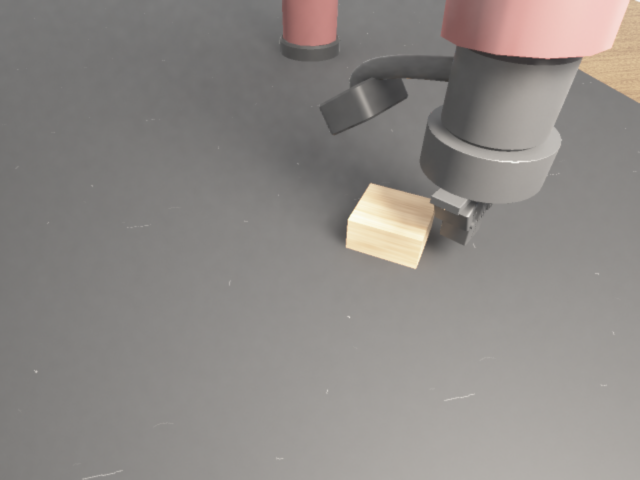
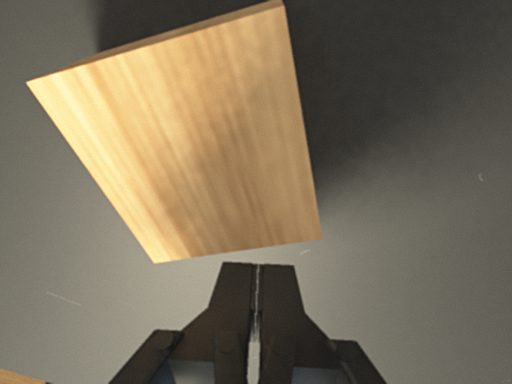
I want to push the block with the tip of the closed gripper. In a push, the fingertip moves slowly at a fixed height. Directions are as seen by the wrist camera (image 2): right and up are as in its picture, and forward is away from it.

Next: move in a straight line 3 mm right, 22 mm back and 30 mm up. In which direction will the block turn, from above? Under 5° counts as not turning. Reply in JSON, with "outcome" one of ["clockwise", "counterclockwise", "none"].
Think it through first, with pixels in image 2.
The push goes from [257, 281] to [268, 194].
In image 2, it goes mostly up.
The center of mass is at [209, 146]. Projected to the push's height, it's at [203, 163].
The push's line passes right of the center of mass.
Pushing up, right of the center of mass, turns it counterclockwise.
Answer: {"outcome": "counterclockwise"}
